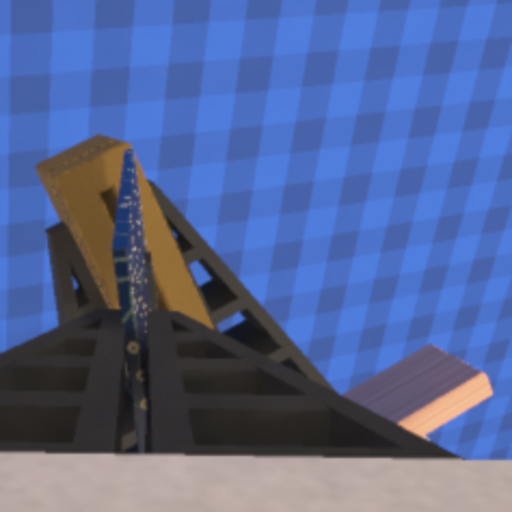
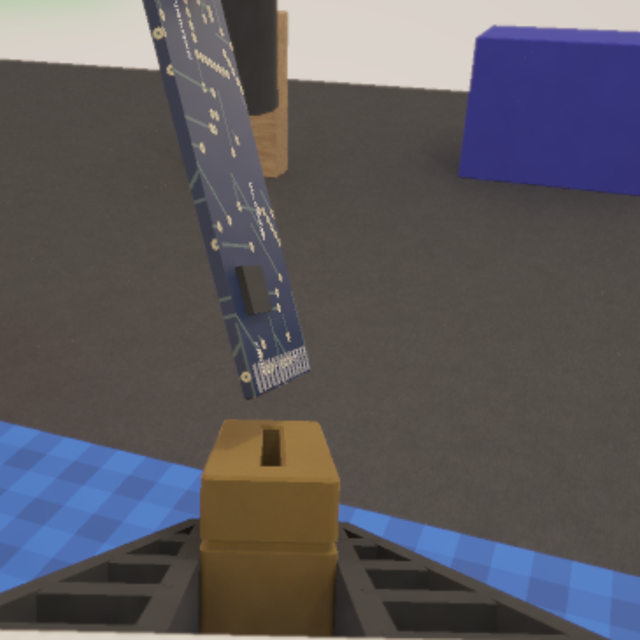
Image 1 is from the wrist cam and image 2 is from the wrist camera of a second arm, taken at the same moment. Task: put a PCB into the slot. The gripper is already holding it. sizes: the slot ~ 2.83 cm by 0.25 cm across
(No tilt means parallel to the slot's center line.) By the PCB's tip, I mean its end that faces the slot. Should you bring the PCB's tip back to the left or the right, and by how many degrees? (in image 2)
The left, 16°
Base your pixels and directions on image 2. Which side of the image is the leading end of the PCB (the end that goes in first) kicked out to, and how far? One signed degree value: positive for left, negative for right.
-16°
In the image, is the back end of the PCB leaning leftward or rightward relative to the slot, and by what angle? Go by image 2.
Leftward, 16°
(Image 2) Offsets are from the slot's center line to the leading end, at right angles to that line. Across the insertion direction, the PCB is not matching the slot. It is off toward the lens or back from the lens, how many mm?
Back from the lens, 7.3 mm.
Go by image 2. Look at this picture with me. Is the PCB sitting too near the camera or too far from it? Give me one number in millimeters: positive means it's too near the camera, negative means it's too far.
-7.3 mm
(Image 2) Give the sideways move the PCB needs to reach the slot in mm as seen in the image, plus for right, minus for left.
-1.3 mm
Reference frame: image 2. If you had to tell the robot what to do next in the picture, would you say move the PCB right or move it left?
I'd say move it left.
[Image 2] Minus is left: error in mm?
1.3 mm
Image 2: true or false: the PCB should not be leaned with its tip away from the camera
false
